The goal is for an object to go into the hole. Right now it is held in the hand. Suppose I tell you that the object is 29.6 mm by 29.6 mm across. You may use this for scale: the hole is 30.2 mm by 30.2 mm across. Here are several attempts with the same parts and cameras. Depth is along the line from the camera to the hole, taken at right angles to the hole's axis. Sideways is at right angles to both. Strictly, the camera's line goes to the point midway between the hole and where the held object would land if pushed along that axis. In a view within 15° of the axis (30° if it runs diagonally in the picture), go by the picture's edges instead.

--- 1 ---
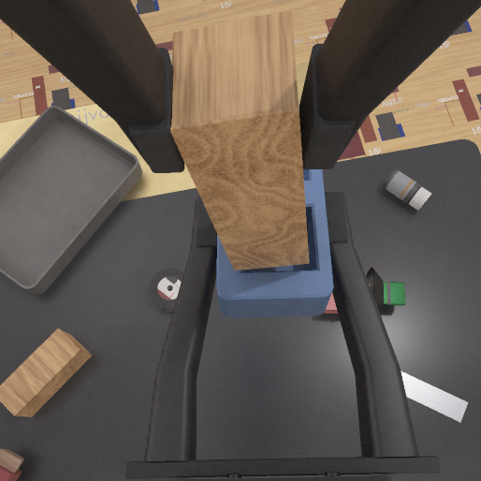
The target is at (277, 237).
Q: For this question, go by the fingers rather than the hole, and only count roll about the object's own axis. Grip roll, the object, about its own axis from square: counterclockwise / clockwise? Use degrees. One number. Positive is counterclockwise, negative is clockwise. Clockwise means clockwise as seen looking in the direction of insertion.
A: 0

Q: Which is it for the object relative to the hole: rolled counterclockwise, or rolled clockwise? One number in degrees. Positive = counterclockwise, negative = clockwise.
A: 0
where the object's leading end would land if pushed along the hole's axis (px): (269, 239)
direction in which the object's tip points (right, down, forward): [0.17, 0.29, 0.94]

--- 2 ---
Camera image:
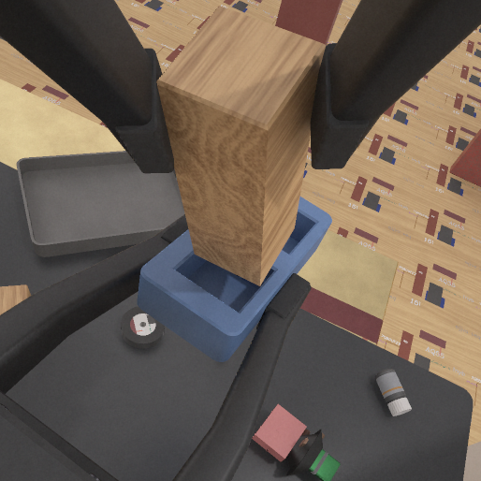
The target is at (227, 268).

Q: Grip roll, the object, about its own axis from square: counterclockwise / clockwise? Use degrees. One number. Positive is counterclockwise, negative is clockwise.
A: -30

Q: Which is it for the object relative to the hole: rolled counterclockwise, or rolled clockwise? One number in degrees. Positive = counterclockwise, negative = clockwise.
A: 5
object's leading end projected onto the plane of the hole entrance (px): (238, 258)
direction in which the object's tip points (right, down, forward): [0.01, 0.34, 0.94]

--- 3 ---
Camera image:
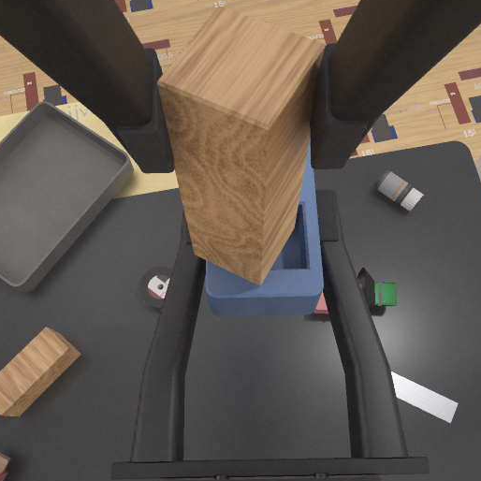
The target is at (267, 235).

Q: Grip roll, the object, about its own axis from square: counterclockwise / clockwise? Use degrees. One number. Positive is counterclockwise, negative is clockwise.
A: -29

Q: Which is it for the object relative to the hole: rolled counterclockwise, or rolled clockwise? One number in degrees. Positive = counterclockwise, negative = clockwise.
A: -29
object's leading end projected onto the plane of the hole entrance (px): (244, 242)
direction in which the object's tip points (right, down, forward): [0.01, 0.34, 0.94]

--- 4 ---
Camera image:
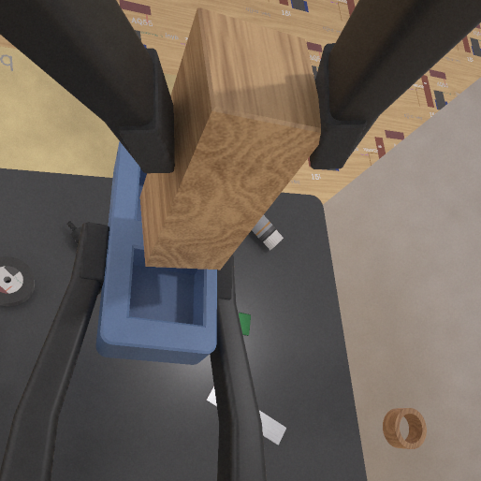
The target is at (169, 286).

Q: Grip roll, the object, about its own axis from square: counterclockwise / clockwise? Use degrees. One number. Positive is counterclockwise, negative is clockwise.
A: 7

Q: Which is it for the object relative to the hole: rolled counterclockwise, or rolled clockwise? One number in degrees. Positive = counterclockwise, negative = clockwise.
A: 8
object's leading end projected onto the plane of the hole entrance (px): (171, 251)
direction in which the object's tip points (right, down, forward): [-0.38, 0.30, 0.87]

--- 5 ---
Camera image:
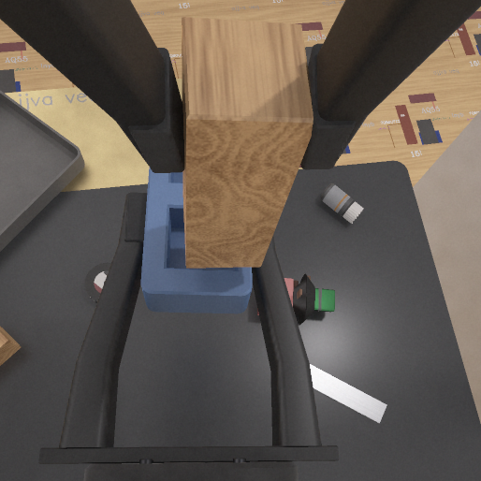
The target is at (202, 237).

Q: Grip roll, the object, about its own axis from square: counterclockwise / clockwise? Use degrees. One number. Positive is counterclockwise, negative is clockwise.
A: 3

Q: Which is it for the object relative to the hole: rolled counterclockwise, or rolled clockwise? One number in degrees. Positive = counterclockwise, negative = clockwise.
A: 4
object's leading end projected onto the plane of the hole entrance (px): (220, 249)
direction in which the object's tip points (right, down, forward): [-0.12, 0.29, 0.95]

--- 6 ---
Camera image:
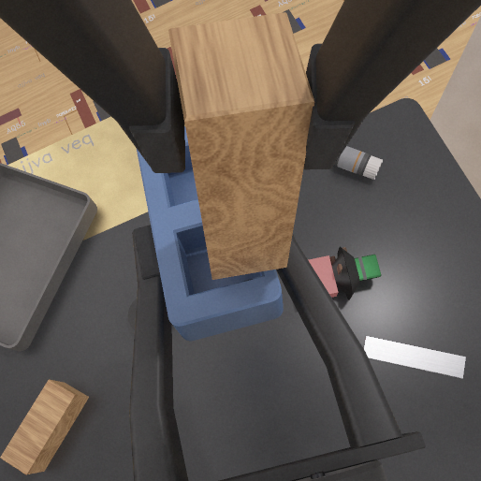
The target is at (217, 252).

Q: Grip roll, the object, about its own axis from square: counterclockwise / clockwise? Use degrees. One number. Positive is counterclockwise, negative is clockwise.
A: 9

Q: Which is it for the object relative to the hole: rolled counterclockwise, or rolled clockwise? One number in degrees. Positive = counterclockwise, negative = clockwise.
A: -3
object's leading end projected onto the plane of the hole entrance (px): (243, 245)
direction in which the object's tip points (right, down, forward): [0.01, 0.34, 0.94]

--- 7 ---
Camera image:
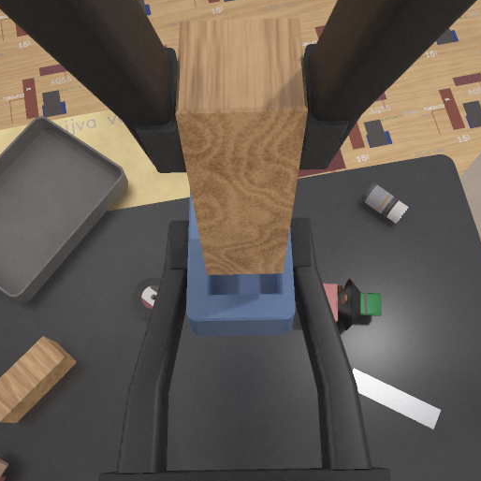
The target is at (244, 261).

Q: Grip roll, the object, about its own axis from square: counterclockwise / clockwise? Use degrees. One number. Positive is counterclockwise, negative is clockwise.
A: 0

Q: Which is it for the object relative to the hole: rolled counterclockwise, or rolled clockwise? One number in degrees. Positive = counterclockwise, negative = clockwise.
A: 0
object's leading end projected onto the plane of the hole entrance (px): (244, 261)
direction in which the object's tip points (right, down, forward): [0.01, 0.34, 0.94]

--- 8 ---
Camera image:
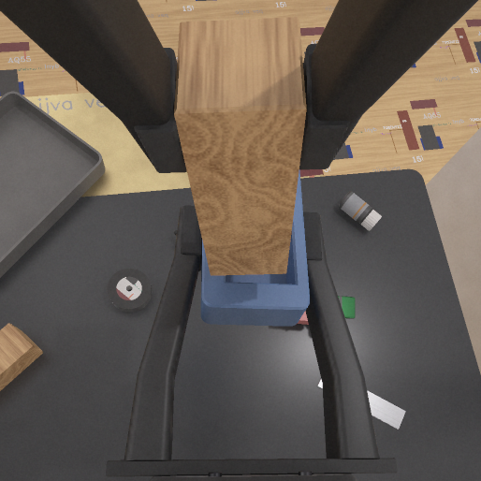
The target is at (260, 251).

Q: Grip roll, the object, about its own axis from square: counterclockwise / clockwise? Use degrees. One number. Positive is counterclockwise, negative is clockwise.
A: 0

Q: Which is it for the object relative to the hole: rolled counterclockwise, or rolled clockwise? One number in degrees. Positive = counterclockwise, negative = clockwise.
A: 0
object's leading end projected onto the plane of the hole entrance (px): (243, 260)
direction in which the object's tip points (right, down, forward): [0.04, 0.35, 0.94]
